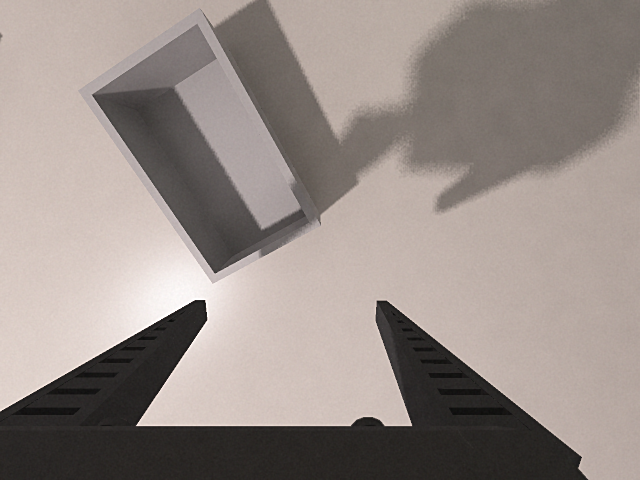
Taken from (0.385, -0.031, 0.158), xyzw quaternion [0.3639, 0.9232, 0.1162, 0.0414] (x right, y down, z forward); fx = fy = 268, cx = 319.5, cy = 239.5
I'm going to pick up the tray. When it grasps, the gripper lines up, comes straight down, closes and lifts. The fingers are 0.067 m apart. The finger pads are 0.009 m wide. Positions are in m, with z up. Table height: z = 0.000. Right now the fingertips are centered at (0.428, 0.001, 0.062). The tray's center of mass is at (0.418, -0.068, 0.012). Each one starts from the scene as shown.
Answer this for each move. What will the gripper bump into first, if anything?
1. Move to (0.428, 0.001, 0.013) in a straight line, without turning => The tray
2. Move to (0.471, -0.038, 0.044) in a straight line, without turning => Nothing
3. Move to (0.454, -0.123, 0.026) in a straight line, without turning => Nothing
